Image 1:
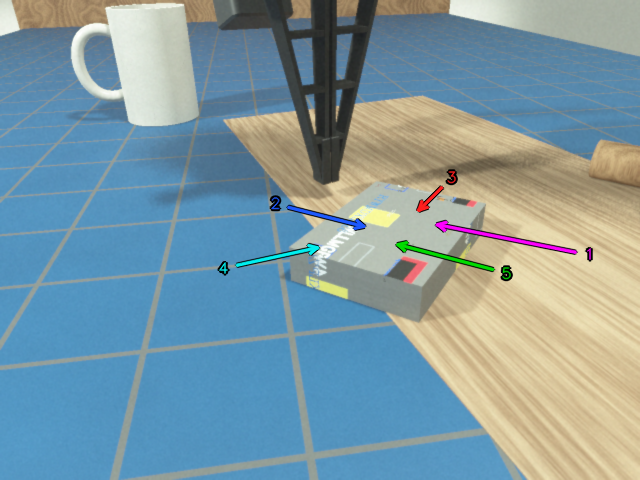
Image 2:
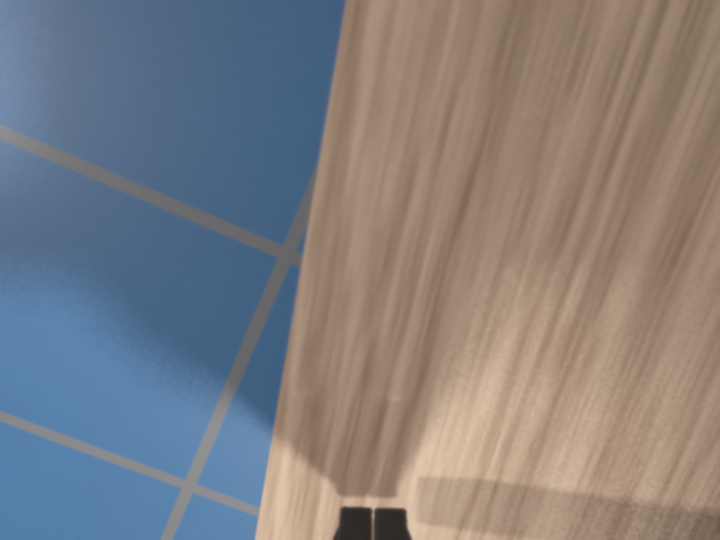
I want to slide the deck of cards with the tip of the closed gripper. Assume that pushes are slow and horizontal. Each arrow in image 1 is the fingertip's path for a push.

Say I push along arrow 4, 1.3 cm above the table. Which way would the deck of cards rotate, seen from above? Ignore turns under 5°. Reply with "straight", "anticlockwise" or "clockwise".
straight
